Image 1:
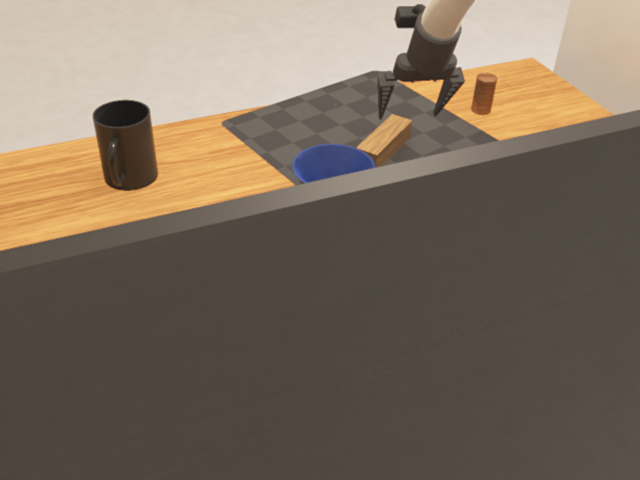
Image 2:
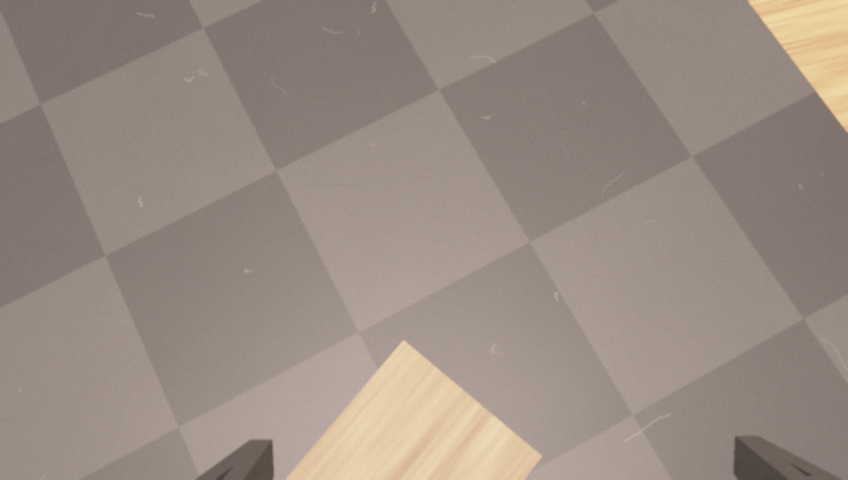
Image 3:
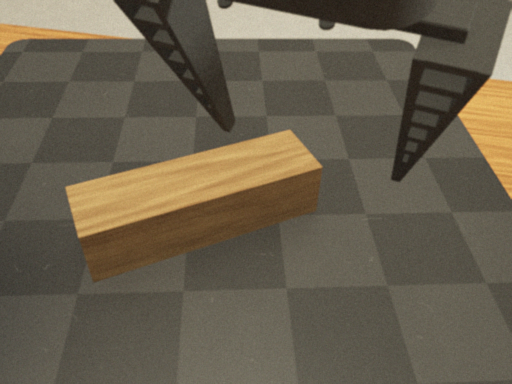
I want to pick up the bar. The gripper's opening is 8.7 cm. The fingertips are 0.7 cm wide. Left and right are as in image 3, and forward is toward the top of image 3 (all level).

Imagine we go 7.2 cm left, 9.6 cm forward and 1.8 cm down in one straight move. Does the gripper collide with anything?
No
